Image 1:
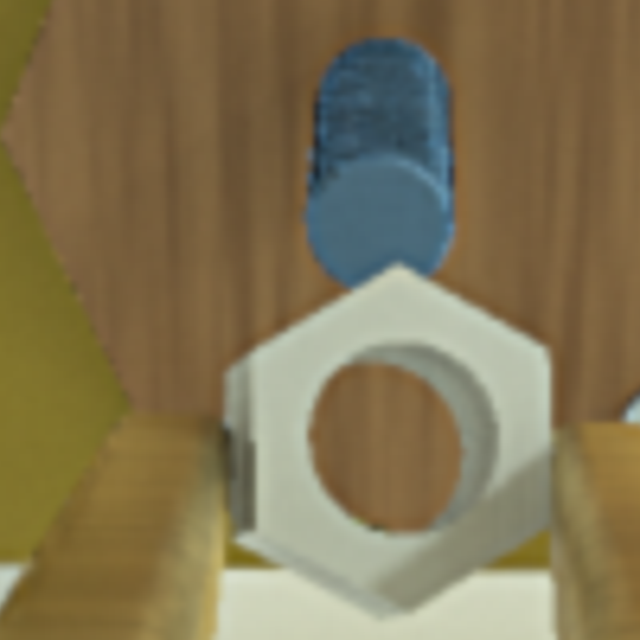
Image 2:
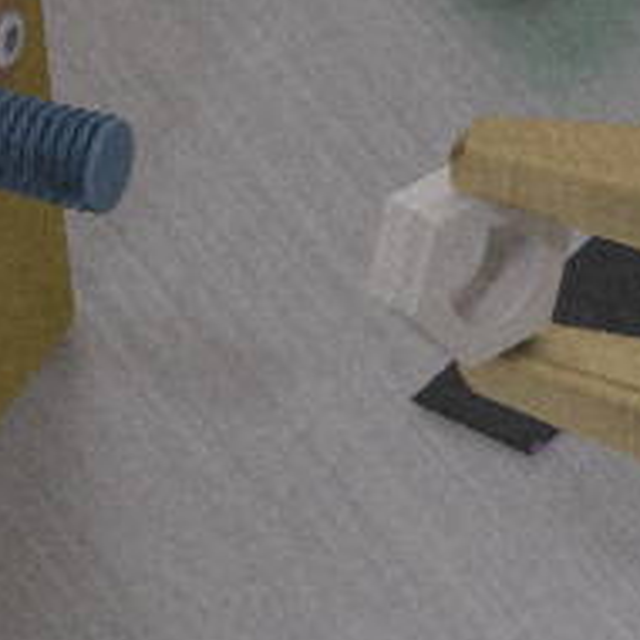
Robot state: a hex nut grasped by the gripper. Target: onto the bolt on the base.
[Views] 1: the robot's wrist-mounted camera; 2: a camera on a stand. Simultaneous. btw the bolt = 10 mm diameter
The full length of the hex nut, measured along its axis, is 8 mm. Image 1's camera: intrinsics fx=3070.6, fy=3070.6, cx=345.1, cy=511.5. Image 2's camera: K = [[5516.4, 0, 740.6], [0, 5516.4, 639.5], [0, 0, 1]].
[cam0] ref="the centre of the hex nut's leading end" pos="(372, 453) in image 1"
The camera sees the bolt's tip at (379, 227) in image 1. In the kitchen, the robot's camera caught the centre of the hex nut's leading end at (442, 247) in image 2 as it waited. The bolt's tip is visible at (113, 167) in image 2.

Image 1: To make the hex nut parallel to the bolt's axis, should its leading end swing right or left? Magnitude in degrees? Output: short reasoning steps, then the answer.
Leading end at (372, 453)
10 mm back along its center line: (410, 435)
If it were straight, that would be at (369, 534)
The difference has a component of 37.7 px right
At about 19.11 px/mm, that's 37.7 / 19.11 = 2.0 mm
Its tail end leans asin(2.0 / 10) = 12° that way, so its leading end points left
Answer: Right, 12°
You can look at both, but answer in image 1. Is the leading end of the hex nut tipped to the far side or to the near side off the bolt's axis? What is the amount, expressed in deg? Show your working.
Leading end at (372, 453)
10 mm back along its center line: (410, 435)
If it were straight, that would be at (369, 534)
The difference has a component of 87.0 px to the near side
At about 17.22 px/mm, that's 87.0 / 17.22 = 5.1 mm
Its tail end leans asin(5.1 / 10) = 31° that way, so its leading end points to the far side
Answer: Far side, 31°
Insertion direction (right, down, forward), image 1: [0.02, -0.44, 0.90]
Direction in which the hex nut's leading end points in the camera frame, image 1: [-0.19, 0.08, 0.98]
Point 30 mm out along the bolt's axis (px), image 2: (398, 237)
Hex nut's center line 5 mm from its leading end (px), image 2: (472, 264)
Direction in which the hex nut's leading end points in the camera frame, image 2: [-0.61, -0.37, 0.70]
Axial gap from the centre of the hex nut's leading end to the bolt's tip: 34.5 mm
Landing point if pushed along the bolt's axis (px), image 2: (114, 166)
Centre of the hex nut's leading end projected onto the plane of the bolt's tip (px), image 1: (379, 229)
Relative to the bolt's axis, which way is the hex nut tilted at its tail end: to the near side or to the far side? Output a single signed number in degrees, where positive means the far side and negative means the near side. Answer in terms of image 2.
-31
